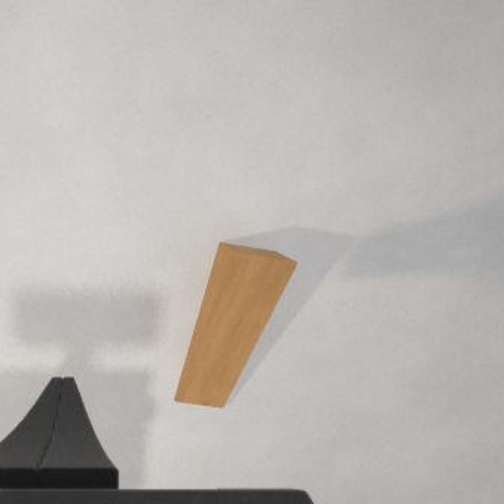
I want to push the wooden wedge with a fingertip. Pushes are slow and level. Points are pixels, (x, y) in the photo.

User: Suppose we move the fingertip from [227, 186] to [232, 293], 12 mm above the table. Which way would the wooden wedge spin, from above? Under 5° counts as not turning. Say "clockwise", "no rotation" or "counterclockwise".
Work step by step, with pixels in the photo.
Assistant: In the photo, it goes mostly down.
The center of mass is at [231, 316]. Projected to the push's height, it's at [234, 319].
The push's line passes through the center of mass.
Pushing down, through the center of mass, slides it with almost no turn.
Answer: no rotation
